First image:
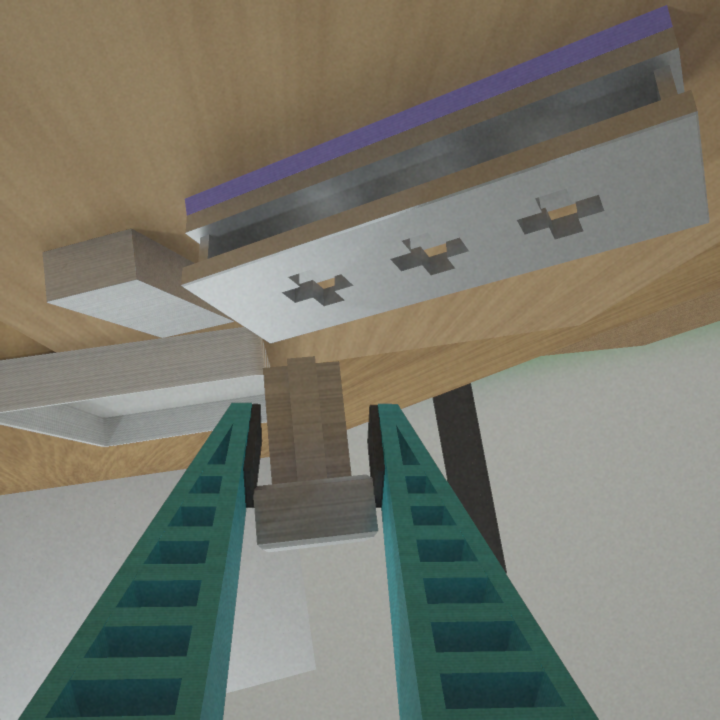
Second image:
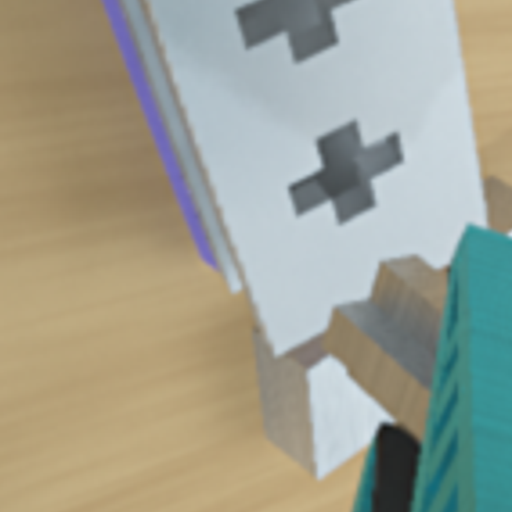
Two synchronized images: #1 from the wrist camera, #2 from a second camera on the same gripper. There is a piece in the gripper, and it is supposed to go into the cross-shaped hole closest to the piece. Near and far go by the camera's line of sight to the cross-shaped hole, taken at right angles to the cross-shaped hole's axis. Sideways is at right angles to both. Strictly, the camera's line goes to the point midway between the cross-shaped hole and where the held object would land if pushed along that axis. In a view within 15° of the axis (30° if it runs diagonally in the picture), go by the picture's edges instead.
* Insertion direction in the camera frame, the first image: [-0.03, -0.91, 0.40]
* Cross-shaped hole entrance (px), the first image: (317, 289)
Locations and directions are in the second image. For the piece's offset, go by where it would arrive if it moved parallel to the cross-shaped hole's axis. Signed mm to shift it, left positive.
-8 mm
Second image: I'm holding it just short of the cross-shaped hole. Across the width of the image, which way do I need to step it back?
To the right.
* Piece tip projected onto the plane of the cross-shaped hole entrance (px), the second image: (292, 198)
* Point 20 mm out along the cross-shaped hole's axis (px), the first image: (317, 359)
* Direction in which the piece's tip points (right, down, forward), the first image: [-0.11, -0.96, 0.27]
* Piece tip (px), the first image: (301, 368)
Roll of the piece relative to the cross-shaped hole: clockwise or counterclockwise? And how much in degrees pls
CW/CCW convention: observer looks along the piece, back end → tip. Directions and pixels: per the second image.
31.4° clockwise
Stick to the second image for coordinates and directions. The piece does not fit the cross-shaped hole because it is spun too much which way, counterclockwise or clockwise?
clockwise
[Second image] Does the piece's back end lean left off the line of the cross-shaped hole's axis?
No
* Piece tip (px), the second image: (380, 314)
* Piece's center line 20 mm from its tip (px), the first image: (309, 453)
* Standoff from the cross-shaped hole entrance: 26 mm
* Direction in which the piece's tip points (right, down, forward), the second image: [-0.68, -0.52, 0.52]
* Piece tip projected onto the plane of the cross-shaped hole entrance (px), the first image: (301, 273)
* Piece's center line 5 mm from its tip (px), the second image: (405, 336)
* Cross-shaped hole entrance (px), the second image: (347, 173)
